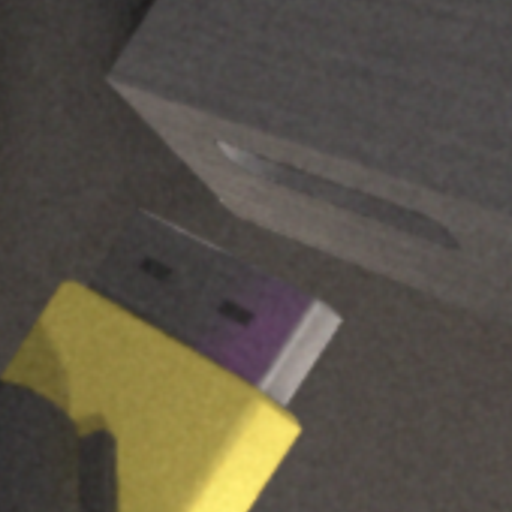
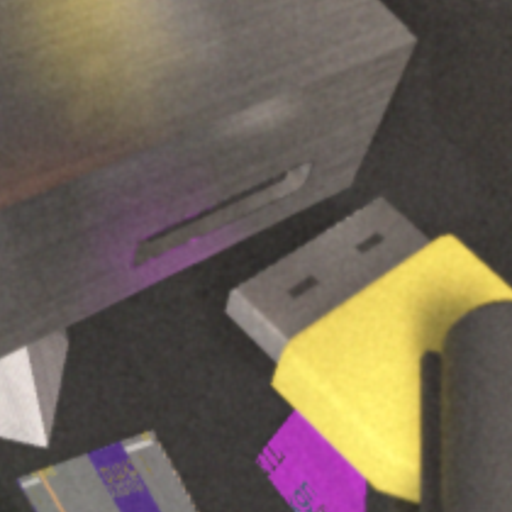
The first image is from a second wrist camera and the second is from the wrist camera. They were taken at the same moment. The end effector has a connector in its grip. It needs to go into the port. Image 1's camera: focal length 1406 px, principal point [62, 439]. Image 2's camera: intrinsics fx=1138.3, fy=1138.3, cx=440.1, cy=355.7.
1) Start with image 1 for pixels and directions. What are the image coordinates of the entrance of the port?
[330, 191]
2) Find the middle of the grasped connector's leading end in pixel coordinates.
[234, 259]
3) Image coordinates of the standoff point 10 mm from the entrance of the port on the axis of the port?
[263, 294]
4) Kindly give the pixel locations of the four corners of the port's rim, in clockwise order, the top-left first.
[213, 138], [439, 220], [461, 250], [238, 167]
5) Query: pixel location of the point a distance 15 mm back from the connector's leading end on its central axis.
[136, 409]
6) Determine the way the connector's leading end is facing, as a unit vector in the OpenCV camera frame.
[0.54, -0.84, -0.06]
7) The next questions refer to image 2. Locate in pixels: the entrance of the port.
[226, 211]
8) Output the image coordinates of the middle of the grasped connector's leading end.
[307, 251]
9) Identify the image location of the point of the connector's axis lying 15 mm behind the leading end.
[404, 343]
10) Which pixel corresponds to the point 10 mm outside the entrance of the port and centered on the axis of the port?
[285, 278]
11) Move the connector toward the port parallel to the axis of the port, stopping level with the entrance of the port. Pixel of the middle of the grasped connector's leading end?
[258, 197]
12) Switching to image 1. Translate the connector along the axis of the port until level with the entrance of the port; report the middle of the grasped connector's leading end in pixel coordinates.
[288, 175]
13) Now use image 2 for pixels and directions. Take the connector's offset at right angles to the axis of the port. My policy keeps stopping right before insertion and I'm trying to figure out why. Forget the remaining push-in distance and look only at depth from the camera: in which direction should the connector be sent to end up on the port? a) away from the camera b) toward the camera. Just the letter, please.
b
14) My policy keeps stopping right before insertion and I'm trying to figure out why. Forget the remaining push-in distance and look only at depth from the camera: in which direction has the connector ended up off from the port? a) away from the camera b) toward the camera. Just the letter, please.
a
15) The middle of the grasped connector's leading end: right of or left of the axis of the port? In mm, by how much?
Right, 4 mm
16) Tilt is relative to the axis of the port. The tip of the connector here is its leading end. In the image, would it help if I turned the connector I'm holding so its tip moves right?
Yes
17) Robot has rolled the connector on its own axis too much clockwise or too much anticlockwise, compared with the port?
anticlockwise
